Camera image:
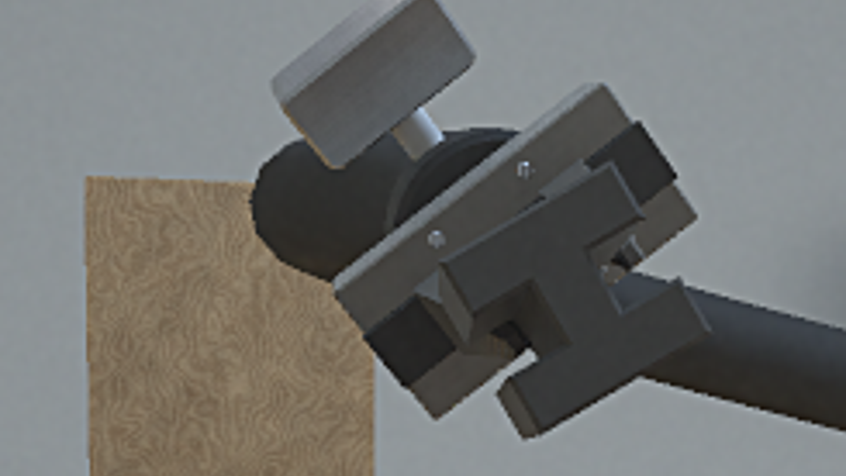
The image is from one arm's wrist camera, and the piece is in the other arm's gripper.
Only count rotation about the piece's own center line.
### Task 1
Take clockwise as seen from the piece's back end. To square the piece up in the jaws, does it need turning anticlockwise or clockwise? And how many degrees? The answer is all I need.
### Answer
7° clockwise
